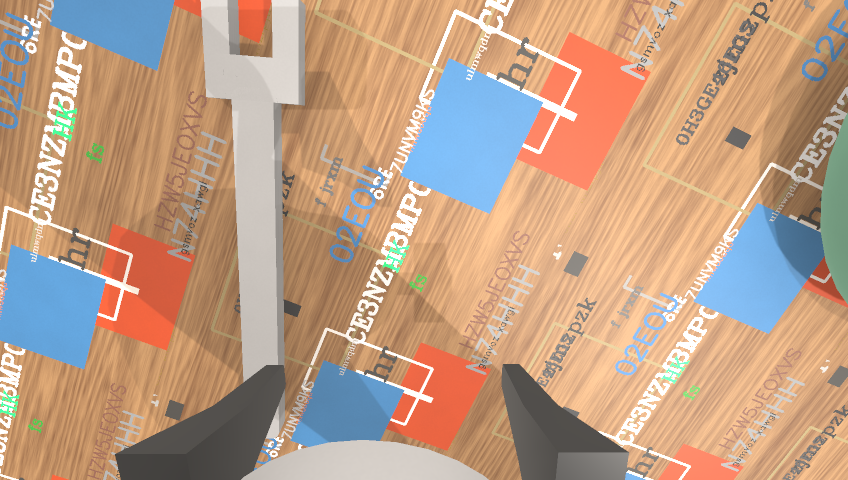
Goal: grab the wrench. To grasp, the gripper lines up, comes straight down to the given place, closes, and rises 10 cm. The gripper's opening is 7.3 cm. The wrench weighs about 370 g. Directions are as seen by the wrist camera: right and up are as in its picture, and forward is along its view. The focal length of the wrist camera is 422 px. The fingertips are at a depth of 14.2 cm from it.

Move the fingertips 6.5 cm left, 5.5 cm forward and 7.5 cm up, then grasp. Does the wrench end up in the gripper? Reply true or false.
true

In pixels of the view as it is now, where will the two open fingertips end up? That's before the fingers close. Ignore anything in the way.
(183, 176) and (340, 176)

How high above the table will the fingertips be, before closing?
0.5 cm

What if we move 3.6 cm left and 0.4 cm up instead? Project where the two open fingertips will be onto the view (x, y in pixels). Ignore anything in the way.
(178, 363) and (395, 362)

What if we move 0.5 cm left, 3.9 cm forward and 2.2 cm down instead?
(303, 396) and (472, 396)
